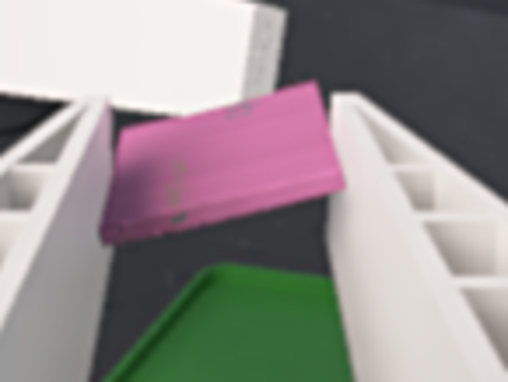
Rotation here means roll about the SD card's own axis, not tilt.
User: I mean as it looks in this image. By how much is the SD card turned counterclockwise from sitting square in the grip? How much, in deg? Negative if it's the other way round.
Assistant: 14

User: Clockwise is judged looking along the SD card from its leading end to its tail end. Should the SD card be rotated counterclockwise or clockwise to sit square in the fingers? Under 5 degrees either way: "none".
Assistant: Counterclockwise

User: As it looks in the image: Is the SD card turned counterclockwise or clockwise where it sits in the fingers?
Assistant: Counterclockwise
